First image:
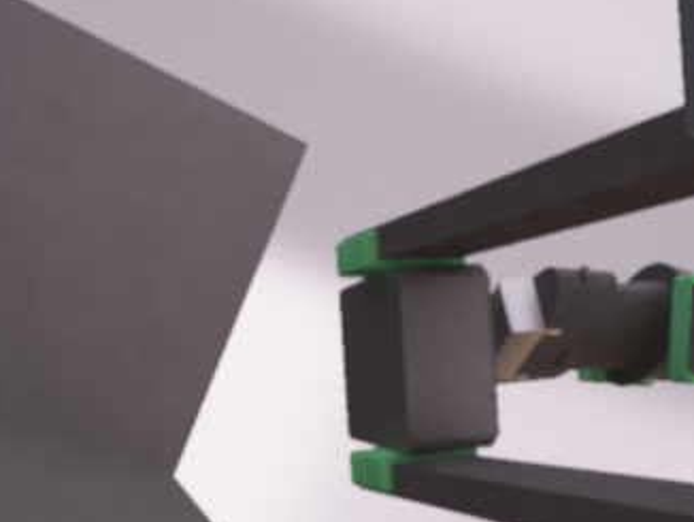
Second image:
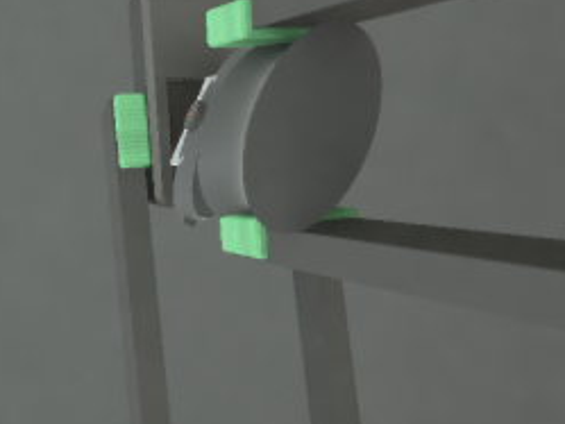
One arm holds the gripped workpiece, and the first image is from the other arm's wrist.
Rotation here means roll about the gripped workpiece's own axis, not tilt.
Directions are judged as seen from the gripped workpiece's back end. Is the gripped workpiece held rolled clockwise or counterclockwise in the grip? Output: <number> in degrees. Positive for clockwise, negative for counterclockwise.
28

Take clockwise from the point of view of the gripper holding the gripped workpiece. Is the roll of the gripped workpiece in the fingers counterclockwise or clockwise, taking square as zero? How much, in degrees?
Clockwise, 28°
